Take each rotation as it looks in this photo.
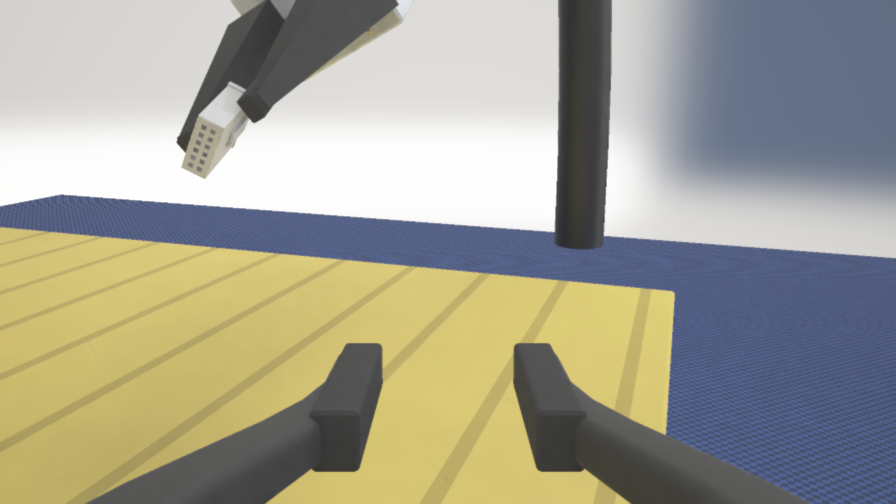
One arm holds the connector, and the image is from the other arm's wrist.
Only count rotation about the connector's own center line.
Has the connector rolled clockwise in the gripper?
No

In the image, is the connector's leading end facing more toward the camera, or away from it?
Toward
